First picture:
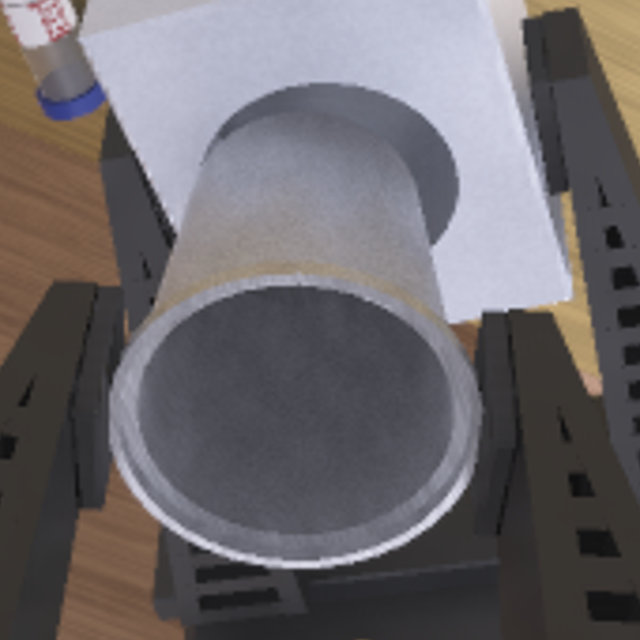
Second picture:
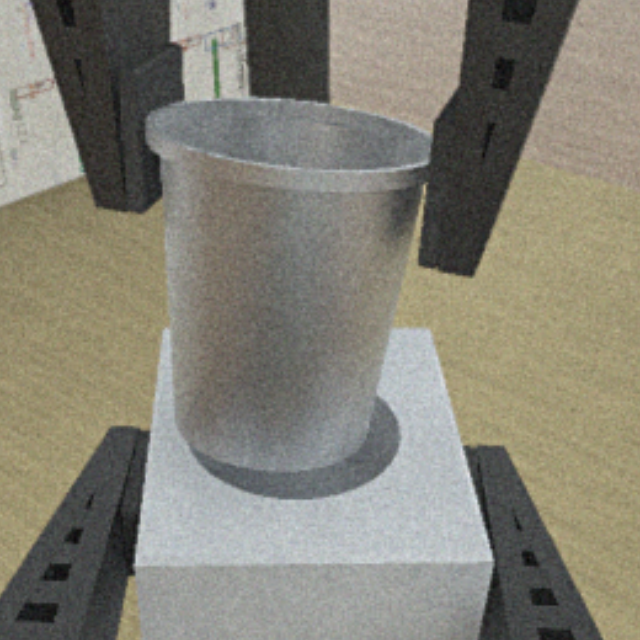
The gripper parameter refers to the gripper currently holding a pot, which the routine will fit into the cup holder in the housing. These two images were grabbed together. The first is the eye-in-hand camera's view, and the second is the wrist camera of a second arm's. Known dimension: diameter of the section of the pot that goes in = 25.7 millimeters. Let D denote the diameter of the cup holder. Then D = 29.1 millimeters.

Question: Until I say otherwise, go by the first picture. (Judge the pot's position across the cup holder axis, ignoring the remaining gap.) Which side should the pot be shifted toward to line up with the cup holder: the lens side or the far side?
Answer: the lens side
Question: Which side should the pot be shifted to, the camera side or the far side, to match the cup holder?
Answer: The camera side, 2.0 mm.
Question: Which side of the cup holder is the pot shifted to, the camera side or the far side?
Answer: The far side, 2.0 mm.
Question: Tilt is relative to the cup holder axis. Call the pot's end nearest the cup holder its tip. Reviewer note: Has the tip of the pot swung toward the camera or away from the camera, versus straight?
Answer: The tip has swung 8.9° away from the camera.
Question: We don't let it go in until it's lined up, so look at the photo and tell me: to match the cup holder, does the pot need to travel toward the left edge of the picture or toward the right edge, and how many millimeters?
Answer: Toward the right edge, 2.5 mm
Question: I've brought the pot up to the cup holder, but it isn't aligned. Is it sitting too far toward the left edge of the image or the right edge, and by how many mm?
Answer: The left edge, 2.5 mm
